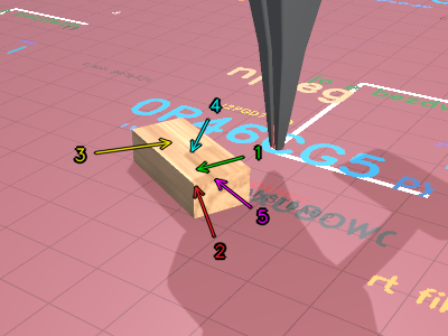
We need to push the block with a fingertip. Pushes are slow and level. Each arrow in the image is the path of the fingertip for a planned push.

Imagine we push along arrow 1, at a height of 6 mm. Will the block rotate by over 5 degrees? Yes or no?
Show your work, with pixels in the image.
The push goes from [243, 157] to [197, 169].
In the image, it goes mostly left.
The center of mass is at [187, 164]. Projected to the push's height, it's at [188, 171].
The push's line passes through the center of mass.
Pushing left, through the center of mass, slides it with almost no turn.
Answer: No
